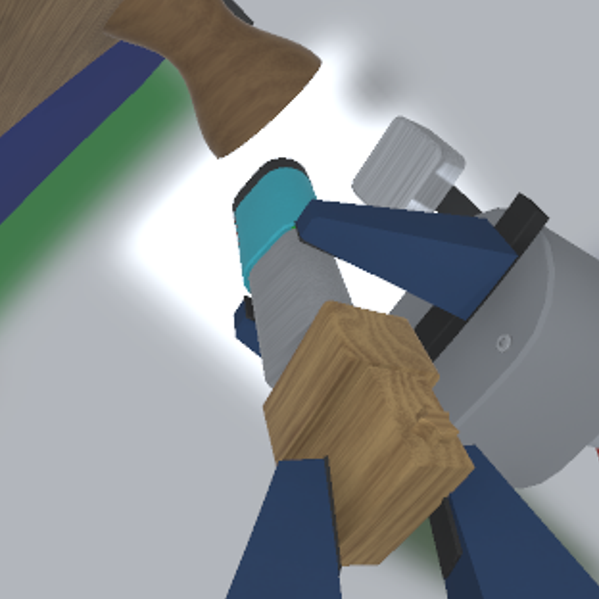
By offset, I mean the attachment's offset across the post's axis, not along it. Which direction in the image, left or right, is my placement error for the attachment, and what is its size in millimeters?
Right, 3.4 mm
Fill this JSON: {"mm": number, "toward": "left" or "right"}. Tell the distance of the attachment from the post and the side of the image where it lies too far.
{"mm": 3.4, "toward": "right"}
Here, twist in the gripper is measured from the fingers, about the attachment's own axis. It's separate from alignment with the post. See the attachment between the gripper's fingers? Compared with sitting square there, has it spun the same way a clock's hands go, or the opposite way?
It has spun the same way as a clock's hands, by 23.9°.
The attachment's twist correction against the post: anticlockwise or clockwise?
The twist correction is clockwise.
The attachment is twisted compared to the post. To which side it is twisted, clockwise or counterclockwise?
Counterclockwise
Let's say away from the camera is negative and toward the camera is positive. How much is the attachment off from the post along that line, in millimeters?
+6.5 mm
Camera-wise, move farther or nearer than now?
Farther
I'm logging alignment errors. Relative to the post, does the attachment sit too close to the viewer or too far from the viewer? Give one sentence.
It sits too close to the viewer.
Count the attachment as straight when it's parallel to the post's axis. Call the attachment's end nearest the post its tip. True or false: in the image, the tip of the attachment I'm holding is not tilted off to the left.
False
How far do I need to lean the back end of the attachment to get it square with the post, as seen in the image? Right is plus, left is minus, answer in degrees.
-3.0°
